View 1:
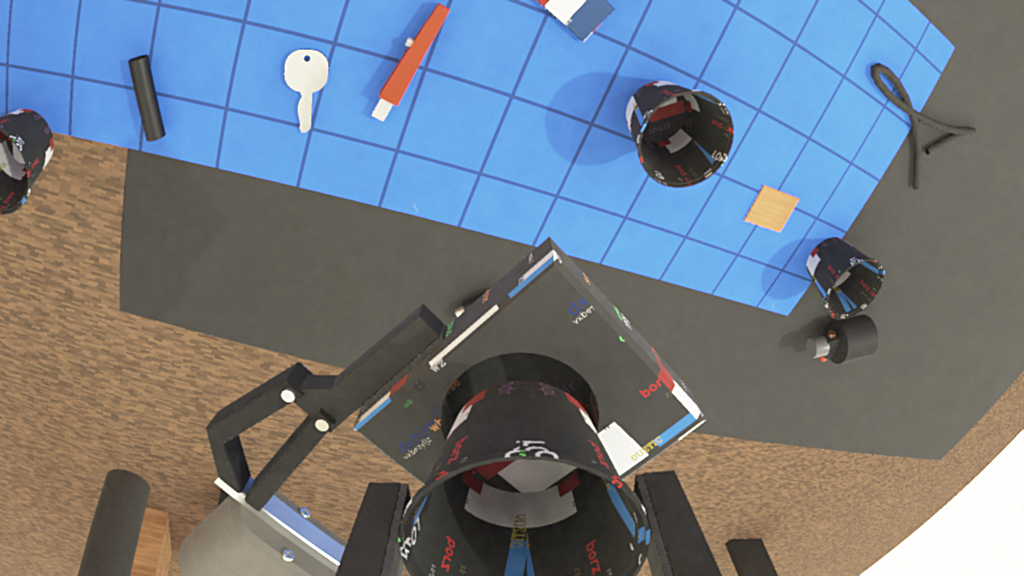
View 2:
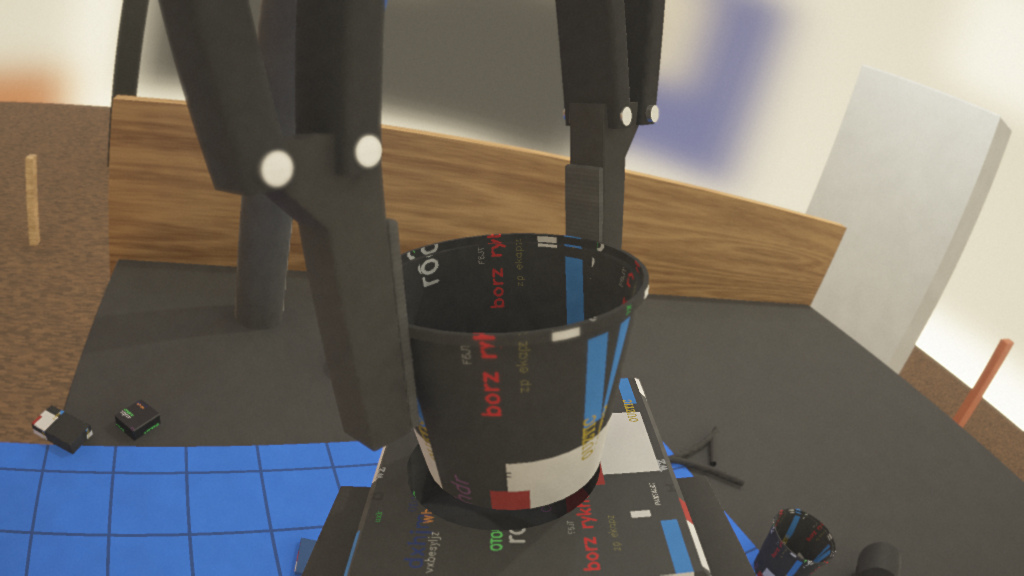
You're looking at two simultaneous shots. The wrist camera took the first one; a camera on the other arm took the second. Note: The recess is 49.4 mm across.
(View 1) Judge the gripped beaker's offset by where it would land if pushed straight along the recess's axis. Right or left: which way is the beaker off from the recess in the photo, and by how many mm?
Right, 0.6 mm
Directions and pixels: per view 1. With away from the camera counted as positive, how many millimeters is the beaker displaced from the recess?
3.4 mm
